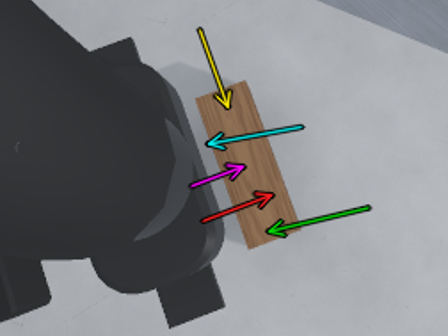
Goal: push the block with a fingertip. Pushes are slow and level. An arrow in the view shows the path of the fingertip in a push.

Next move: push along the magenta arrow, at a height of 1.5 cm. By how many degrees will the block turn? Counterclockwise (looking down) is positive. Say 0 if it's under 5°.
0
